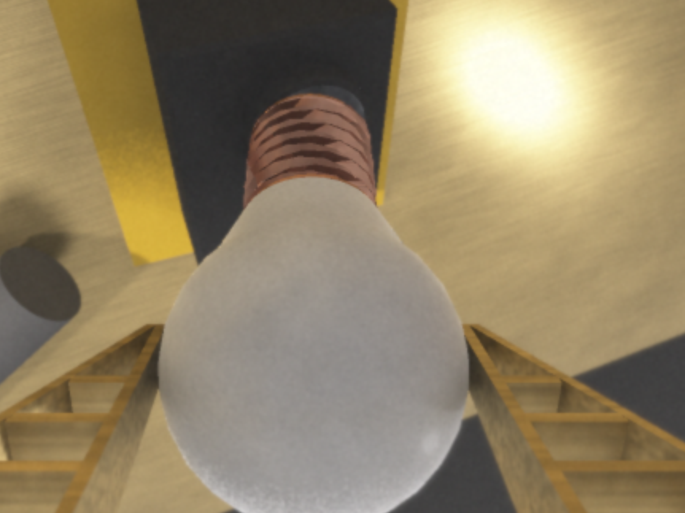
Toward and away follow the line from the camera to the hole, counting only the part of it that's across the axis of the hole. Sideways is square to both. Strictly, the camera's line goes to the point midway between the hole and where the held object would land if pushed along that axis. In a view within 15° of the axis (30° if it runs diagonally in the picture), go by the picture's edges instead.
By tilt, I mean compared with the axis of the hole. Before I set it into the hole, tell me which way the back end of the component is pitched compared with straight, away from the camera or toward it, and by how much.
Toward the camera by 8°

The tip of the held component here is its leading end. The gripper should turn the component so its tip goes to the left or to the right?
So the tip goes to the left.

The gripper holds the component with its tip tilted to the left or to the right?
The tip is tilted to the right.

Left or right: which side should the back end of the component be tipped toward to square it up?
Right

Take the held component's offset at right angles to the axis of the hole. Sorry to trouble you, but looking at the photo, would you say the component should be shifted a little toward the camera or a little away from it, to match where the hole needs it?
away

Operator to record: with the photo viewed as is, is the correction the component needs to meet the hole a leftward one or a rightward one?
Rightward
